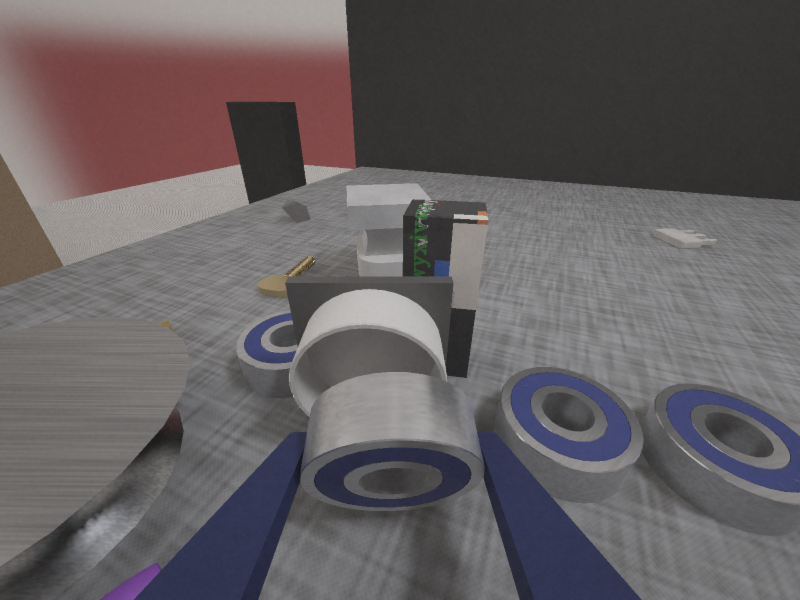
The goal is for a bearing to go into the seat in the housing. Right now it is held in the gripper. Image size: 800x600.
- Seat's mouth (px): (368, 388)
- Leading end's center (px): (391, 419)
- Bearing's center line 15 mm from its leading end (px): (393, 474)
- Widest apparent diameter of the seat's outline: 148 px
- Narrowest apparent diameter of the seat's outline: 107 px
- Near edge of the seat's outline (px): (370, 328)
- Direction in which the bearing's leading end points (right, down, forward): [-0.04, -0.67, 0.74]
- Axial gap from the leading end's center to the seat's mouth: 11.4 mm
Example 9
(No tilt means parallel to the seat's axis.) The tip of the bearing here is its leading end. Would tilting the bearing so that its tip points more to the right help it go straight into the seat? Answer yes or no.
yes
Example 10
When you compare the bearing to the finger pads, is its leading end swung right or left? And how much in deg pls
Left, 2°
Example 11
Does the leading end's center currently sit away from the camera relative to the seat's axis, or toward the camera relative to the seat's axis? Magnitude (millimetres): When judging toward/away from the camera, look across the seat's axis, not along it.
Away, 0.2 mm
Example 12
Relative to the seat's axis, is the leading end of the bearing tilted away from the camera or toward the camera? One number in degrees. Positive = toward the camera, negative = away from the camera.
11
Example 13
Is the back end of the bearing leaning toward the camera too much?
No
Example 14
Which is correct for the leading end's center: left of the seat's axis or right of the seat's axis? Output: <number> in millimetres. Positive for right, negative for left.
7.6
